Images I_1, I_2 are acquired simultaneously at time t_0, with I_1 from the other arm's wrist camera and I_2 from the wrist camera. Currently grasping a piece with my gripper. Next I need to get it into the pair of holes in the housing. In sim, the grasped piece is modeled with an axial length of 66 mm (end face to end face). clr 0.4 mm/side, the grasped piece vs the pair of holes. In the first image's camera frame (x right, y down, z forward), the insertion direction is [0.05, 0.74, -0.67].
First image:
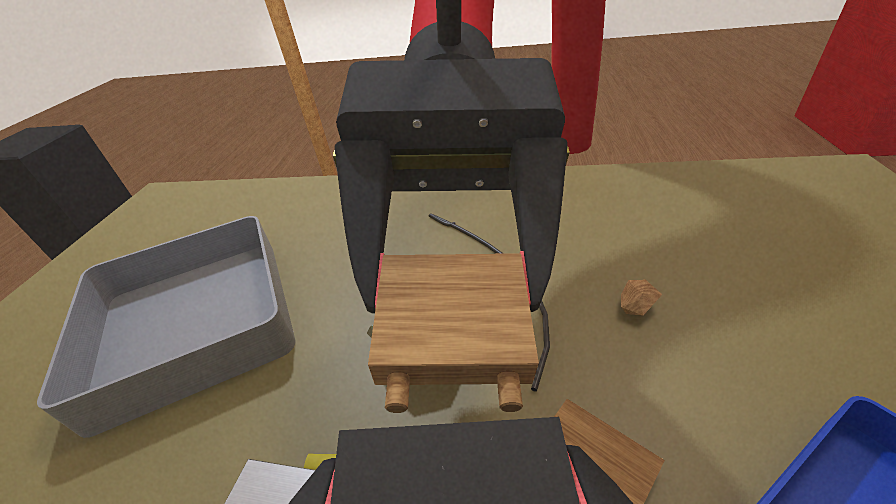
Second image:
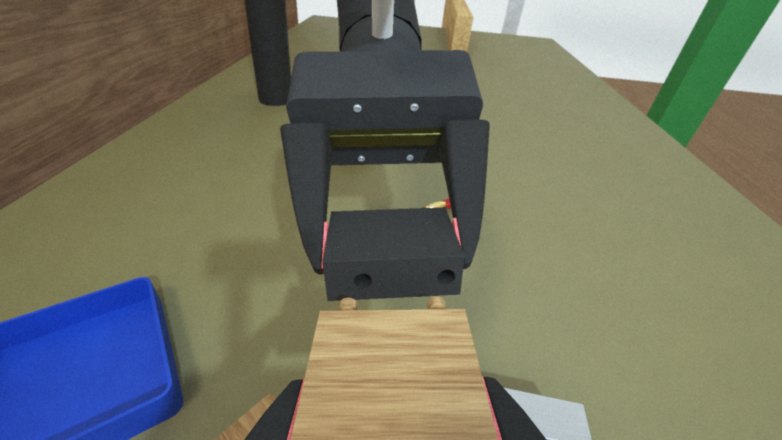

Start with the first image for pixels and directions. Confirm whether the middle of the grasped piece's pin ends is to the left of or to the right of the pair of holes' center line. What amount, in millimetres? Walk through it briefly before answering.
Leading end at x=453, y=408, pair of holes at x=434, y=437
Gap along the axis ≈ 11.0 mm
Pushed straight in, it lands at x=455, y=441
Its miss has a component of 20.9 px to the right
Scale that way ≈ 3.02 px/mm
Offset = 20.9 / 3.02 = 6.9 mm
=> 6.9 mm right
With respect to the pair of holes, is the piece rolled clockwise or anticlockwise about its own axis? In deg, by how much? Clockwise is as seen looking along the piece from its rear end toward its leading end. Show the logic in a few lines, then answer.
Across its leading end, its midline runs from x=384, y=409 to x=522, y=408
Matched to the pair of holes, that would run from x=384, y=409 to x=522, y=408
So it's rolled about 0°
=> 0°
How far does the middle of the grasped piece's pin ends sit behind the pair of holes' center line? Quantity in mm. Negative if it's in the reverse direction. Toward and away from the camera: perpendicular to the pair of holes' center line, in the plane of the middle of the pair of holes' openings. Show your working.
The first image: leading end at x=453, y=408, pair of holes at x=434, y=437
The second image: leading end at x=392, y=302, pair of holes at x=404, y=278
Let g be the gap along the axis, d the offset away from the first image's camera, and s the offset to the right in the first image
s ≈ 6.9 mm
In the first image it looks 9.0 mm out along the axis: 0.95 g - 0.31 d + 0.01 s = 9.0
In the second image it looks 10.1 mm out along the axis: 0.65 g + 0.76 d - 0.09 s = 10.1
Solving: g = 10.9 mm, d = 4.7 mm
=> 4.7
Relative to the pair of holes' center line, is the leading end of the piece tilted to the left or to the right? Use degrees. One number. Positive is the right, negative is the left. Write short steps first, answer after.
Leading end at x=453, y=408
50 mm back along its center line: x=452, y=294
If it were straight, that would be at x=446, y=294
The difference has a component of 6.1 px to the right
At about 2.29 px/mm, that's 6.1 / 2.29 = 2.7 mm
Its rear end leans asin(2.7 / 50) = 3° that way, so its leading end points to the left
=> -3
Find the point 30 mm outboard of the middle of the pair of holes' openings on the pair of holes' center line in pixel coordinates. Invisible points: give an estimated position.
x=432, y=354
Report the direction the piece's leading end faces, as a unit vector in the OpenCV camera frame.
[0.00, 0.74, -0.67]
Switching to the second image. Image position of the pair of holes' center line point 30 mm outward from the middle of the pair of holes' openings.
x=411, y=325
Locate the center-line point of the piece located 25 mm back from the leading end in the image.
x=392, y=346
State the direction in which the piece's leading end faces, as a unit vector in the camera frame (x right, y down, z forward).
[-0.01, -0.51, 0.86]
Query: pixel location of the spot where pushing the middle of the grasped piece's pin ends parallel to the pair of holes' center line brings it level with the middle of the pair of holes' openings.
x=390, y=287
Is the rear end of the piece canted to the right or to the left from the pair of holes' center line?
Left
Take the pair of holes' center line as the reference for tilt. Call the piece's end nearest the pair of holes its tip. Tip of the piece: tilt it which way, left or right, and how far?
3° to the left
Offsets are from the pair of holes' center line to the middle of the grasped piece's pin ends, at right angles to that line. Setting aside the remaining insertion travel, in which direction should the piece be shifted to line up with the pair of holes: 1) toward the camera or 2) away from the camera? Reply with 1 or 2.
1
